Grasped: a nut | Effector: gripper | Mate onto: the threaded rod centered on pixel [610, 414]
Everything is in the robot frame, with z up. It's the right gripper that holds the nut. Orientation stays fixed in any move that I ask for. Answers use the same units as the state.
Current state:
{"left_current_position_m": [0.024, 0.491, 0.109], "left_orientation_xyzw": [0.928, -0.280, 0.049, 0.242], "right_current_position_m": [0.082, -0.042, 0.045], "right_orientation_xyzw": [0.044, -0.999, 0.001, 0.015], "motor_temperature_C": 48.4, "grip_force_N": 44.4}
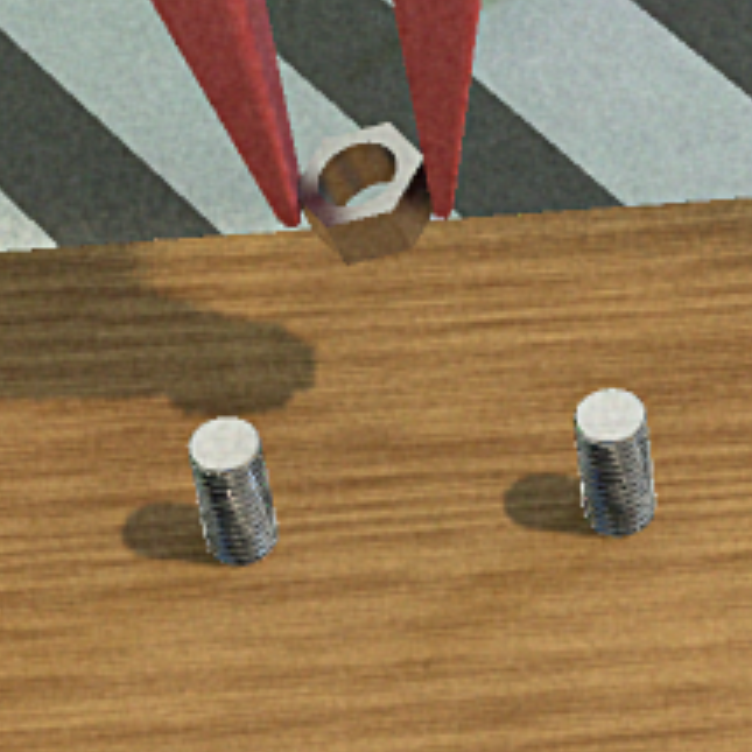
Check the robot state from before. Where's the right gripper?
[0.082, -0.042, 0.045]
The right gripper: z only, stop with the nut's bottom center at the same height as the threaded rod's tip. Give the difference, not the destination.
[0.000, 0.000, -0.013]
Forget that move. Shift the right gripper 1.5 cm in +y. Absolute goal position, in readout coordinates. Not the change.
[0.082, -0.027, 0.045]
